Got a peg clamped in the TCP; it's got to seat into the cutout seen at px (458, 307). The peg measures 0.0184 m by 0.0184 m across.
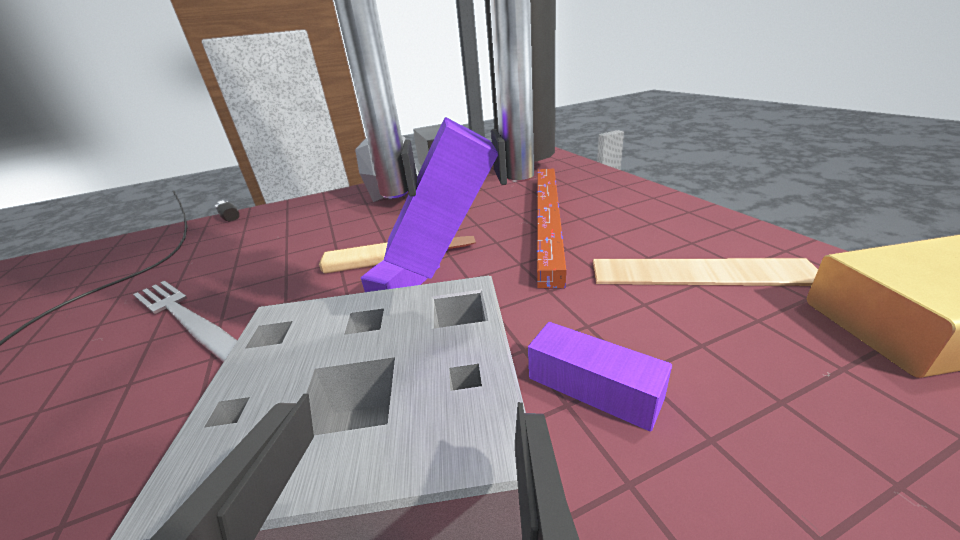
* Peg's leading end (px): (408, 258)
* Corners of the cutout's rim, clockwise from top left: (433, 297), (480, 290), (485, 319), (433, 326)
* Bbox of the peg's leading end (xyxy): [384, 240, 429, 278]
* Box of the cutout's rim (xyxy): [433, 290, 485, 326]
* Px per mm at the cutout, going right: 2.4
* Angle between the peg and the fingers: 33.9°
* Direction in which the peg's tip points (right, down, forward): [-0.47, 0.79, 0.38]
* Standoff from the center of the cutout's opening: 28.2 mm
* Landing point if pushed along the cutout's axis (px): (421, 317)

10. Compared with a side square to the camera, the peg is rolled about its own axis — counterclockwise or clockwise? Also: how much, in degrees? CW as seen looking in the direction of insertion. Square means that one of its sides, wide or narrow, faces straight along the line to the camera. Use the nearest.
Counterclockwise, 9.3°

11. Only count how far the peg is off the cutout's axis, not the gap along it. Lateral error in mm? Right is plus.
-15.9 mm

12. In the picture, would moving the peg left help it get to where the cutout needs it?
No

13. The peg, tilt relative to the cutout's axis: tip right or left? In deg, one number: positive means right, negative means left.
-33.9

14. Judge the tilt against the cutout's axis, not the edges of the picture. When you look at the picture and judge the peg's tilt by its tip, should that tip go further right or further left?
The tip should go further right.

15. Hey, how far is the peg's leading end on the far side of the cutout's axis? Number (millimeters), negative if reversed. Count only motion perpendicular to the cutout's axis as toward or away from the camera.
-1.6

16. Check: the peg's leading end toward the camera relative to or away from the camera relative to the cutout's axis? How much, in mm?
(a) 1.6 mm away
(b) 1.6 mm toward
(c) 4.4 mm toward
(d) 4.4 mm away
b
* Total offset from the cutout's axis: 16.0 mm
